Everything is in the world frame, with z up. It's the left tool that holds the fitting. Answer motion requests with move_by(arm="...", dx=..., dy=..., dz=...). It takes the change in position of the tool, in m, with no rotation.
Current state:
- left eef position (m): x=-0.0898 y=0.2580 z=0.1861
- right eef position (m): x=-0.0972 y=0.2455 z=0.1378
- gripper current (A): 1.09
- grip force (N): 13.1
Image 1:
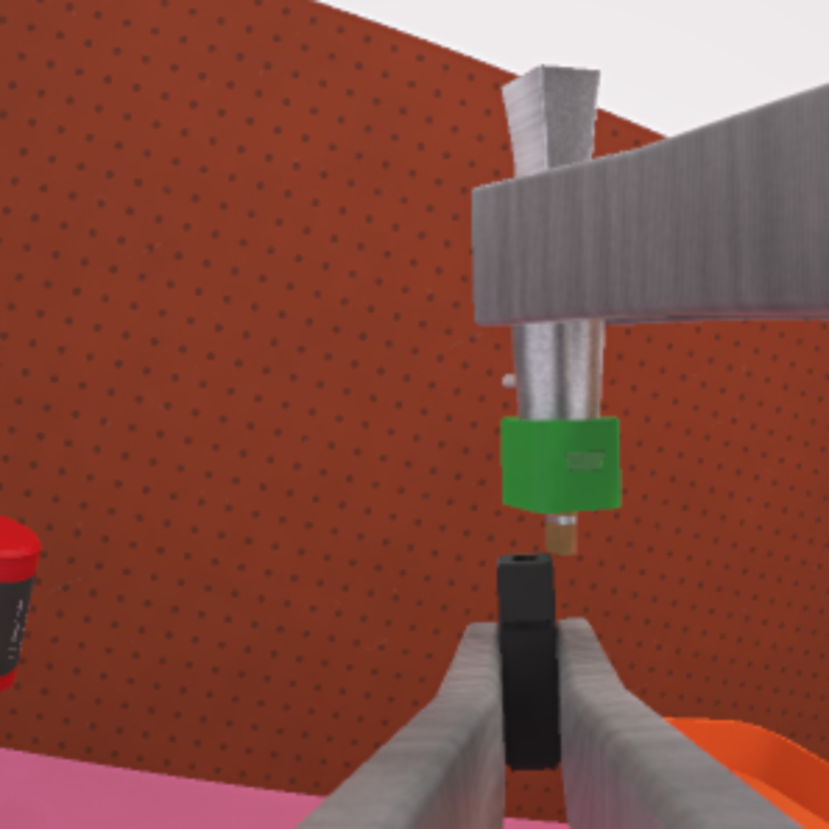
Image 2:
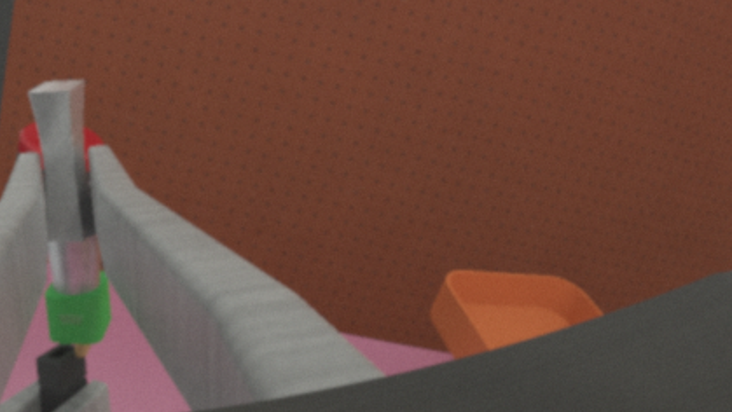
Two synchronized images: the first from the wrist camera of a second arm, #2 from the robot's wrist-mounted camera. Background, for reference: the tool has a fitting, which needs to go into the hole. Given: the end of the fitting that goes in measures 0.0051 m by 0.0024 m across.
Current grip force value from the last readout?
13.1 N

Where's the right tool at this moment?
x=-0.0972 y=0.2455 z=0.1378
